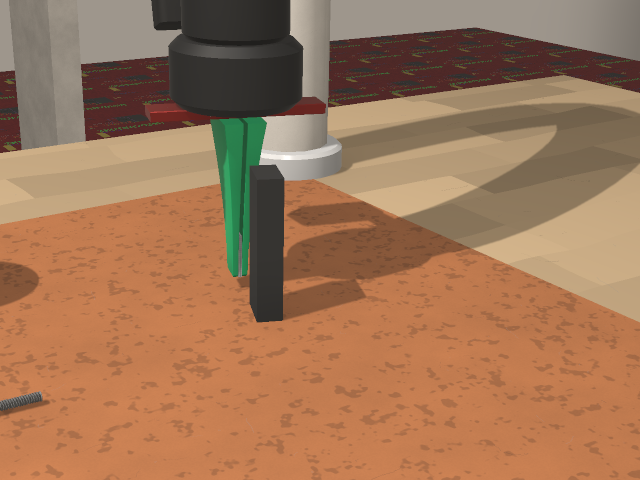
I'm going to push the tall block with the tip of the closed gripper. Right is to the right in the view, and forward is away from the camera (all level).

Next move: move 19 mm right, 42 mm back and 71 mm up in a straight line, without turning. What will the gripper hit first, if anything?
The tall block
